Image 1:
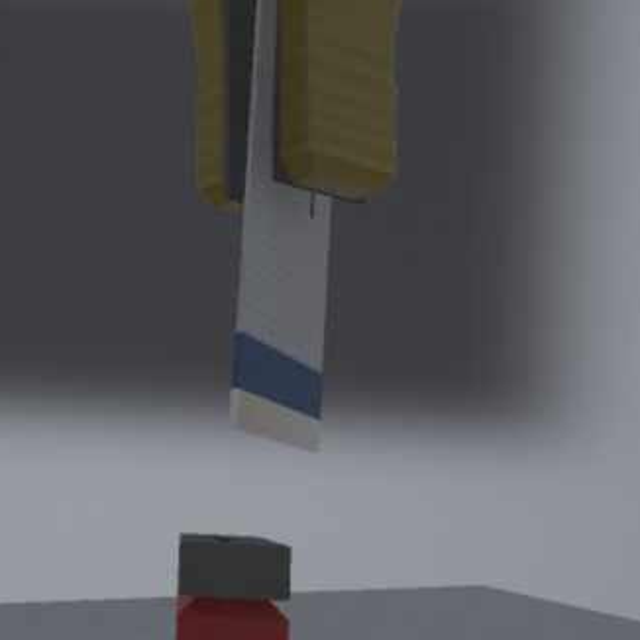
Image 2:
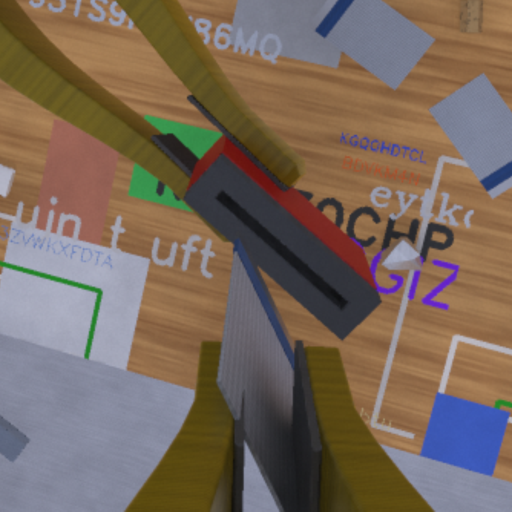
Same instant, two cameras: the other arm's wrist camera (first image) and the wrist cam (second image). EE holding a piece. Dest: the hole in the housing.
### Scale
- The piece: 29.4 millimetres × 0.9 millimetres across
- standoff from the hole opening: 11 mm
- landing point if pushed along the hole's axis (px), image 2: (273, 283)
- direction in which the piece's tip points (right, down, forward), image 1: [-0.08, 0.99, -0.12]
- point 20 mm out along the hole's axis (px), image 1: (232, 360)
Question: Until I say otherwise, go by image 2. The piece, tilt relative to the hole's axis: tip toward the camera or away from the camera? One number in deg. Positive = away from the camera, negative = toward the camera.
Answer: -2
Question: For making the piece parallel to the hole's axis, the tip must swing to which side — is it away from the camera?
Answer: yes
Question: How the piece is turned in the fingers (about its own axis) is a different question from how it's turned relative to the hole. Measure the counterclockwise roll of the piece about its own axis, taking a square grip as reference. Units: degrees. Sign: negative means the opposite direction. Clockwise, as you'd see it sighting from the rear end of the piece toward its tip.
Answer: 26
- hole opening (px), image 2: (282, 250)
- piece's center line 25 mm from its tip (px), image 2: (274, 381)
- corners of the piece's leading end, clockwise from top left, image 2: (236, 234), (241, 232), (311, 379), (306, 381)
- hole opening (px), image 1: (226, 538)
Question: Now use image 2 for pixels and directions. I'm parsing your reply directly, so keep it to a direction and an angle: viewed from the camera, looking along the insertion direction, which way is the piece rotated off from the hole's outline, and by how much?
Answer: clockwise 23°
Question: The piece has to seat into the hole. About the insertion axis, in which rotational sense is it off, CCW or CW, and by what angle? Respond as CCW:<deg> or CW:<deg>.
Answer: CW:23
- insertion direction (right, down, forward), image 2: [0.11, -0.15, 0.98]
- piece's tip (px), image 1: (278, 441)
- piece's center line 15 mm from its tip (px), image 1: (285, 312)
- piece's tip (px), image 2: (274, 307)
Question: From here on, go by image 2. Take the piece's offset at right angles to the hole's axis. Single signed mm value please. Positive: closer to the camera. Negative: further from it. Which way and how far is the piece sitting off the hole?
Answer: -6
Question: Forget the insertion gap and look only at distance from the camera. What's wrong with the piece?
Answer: Too far from the camera.
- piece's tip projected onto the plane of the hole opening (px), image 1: (275, 540)
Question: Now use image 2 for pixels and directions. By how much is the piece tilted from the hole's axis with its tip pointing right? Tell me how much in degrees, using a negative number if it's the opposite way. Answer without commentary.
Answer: 1
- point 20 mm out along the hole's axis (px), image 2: (284, 291)
